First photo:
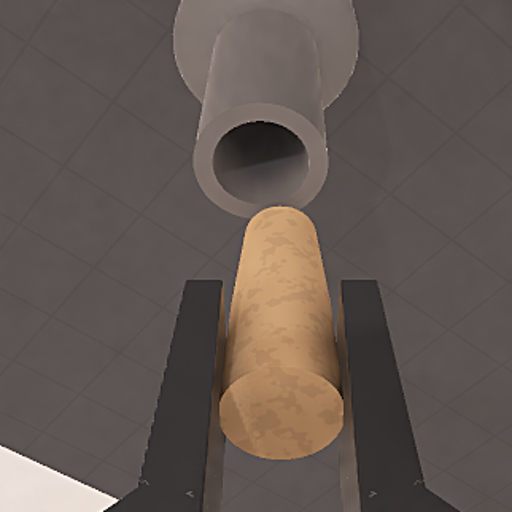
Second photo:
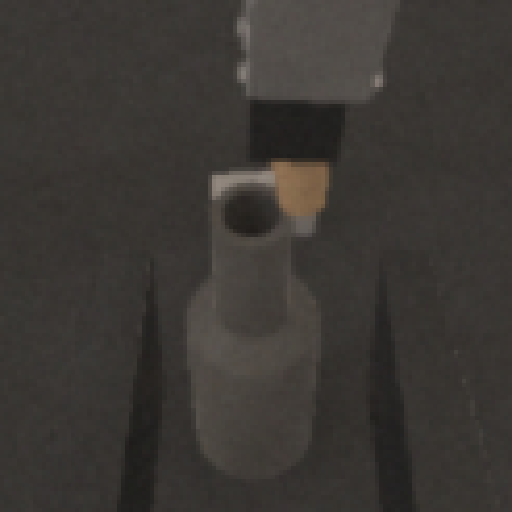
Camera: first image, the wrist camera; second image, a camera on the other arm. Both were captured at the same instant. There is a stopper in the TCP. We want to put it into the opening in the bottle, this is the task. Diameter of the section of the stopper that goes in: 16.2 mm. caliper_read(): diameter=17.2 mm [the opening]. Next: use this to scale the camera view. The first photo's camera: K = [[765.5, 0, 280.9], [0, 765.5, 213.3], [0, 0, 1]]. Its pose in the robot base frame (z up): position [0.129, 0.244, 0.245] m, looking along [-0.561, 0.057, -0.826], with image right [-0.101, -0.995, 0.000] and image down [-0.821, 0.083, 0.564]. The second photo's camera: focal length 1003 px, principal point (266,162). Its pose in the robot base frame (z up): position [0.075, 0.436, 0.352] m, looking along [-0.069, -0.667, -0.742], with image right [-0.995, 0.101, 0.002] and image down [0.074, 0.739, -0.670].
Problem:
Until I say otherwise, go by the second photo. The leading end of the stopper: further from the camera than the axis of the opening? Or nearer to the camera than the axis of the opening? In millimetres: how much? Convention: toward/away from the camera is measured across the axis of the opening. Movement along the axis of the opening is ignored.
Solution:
further, 3.8 mm
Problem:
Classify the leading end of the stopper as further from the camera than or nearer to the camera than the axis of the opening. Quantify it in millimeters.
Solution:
further, 3.8 mm
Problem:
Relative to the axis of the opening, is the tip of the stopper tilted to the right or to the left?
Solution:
right
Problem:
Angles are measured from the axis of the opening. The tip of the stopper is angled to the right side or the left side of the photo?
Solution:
It is angled to the right side.
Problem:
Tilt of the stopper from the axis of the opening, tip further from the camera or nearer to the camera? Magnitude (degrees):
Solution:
0°
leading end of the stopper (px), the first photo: (280,237)
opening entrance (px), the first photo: (260,164)
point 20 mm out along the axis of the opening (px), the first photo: (257,229)
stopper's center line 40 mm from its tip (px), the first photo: (281,387)
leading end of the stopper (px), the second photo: (302,199)
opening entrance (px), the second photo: (251,213)
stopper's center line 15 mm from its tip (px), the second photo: (299,164)
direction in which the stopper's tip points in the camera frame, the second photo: [0.07, 0.67, 0.74]
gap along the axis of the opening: 2.1 mm
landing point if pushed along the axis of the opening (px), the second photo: (301,204)
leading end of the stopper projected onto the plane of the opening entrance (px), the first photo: (280,230)
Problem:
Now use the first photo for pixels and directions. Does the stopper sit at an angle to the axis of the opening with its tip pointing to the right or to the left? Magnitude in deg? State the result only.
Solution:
0°
